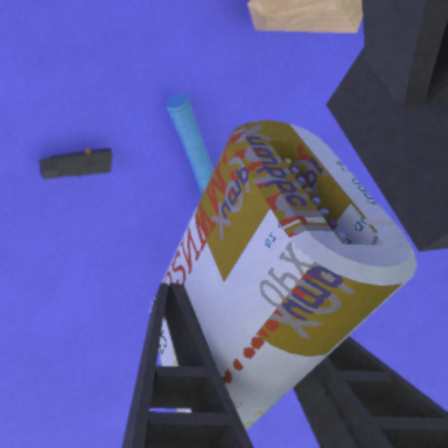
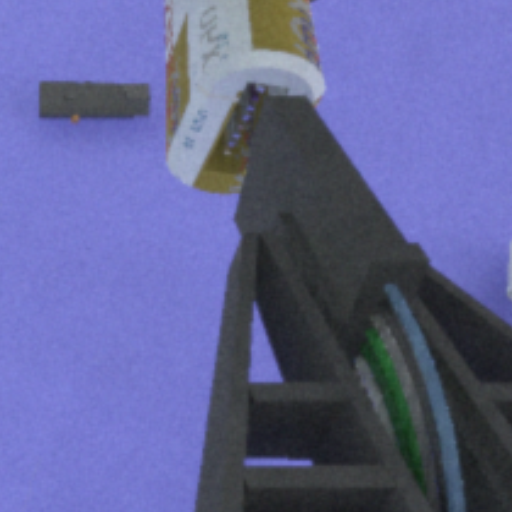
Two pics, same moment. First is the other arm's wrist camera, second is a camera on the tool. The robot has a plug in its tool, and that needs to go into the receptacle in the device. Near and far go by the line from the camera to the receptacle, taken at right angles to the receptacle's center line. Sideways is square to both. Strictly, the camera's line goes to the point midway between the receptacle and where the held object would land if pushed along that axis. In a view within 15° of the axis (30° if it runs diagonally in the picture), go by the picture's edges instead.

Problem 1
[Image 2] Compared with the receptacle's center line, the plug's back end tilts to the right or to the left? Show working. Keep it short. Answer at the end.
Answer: Leading end at (266,158)
20 mm back along its center line: (344,298)
If it were straight, that would be at (284,323)
The difference has a component of 61.9 px to the right
At about 11.32 px/mm, that's 61.9 / 11.32 = 5.5 mm
Its back end leans asin(5.5 / 20) = 16° that way, so its leading end points to the left
Answer: right
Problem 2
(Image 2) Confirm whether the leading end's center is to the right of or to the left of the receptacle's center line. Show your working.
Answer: Leading end at (266,158), receptacle at (244,131)
Gap along the axis ≈ 8.4 mm
Pushed straight in, it lands at (260,102)
Its miss has a component of 18.9 px to the right
Scale that way ≈ 8.5 px/mm
Offset = 18.9 / 8.5 = 2.2 mm
Answer: right
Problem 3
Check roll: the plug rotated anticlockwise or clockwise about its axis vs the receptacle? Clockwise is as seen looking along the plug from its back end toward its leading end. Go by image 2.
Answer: anticlockwise
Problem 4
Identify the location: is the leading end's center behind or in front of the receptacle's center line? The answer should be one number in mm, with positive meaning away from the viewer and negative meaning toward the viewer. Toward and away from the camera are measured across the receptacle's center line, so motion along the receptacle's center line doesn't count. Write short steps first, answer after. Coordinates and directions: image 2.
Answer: Image 2: leading end at (266,158), receptacle at (244,131)
Image 1: leading end at (387,168), receptacle at (318,186)
Let g be the gap along the axis, d the offset away from image 2's camera, and s the offset to the right in image 2
s ≈ 2.2 mm
In image 2 it looks 3.2 mm out along the axis: 0.8 g + 0.6 d - 0.01 s = 3.2
In image 1 it looks 4.3 mm across the axis (right is positive): -0.91 d - 0.42 s = 4.3
Solving: g = 8.3 mm, d = -5.7 mm
Answer: -5.7
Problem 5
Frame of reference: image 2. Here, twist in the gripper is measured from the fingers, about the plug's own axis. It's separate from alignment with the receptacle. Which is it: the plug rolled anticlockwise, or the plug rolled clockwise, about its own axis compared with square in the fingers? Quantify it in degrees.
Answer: 3° anticlockwise
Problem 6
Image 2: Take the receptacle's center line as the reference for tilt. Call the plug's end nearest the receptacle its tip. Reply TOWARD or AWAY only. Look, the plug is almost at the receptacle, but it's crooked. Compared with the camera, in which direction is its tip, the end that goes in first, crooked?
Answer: AWAY
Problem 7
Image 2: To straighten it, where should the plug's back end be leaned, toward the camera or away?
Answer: It should be leaned away from the camera.
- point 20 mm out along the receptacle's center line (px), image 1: (418,42)
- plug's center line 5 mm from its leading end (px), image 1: (415,140)
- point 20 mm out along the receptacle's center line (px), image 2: (257,273)
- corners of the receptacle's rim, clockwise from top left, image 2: (247,81), (290,88), (241,176), (203,169)
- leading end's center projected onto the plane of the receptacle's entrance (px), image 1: (345,221)
